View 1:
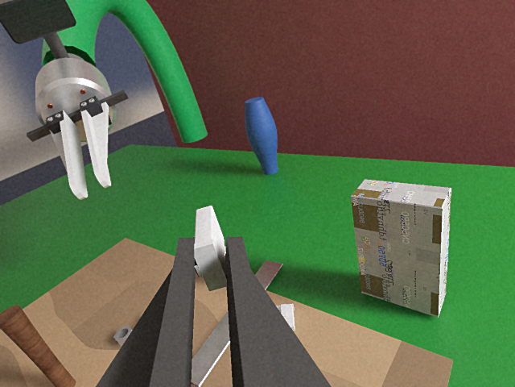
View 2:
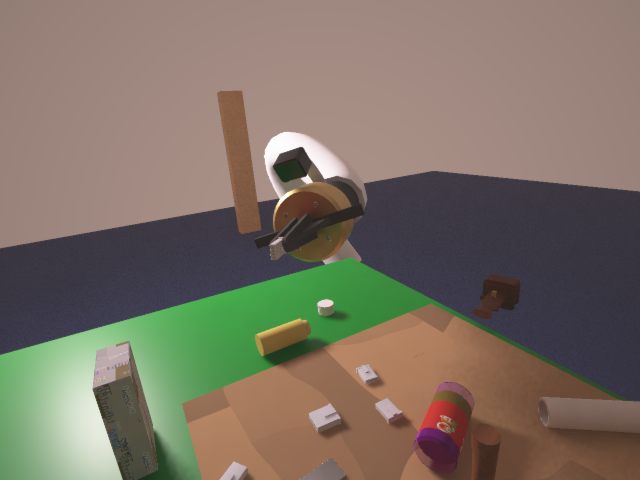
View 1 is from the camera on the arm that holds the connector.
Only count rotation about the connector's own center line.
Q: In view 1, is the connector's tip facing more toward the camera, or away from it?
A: away

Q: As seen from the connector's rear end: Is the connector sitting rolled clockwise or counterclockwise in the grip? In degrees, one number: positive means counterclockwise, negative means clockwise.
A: 18

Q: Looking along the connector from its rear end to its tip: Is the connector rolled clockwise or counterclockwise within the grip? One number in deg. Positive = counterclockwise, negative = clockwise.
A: 18

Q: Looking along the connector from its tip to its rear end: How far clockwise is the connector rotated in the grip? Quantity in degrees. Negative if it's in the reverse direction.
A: 18
